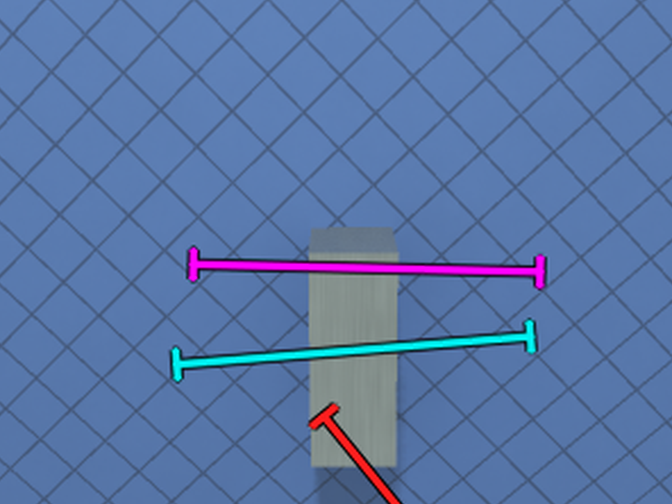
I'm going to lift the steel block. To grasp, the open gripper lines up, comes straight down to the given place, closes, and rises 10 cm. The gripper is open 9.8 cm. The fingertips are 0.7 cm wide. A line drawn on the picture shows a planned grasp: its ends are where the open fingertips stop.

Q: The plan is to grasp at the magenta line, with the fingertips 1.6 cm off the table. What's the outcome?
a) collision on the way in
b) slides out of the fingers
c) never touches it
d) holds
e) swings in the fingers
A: d
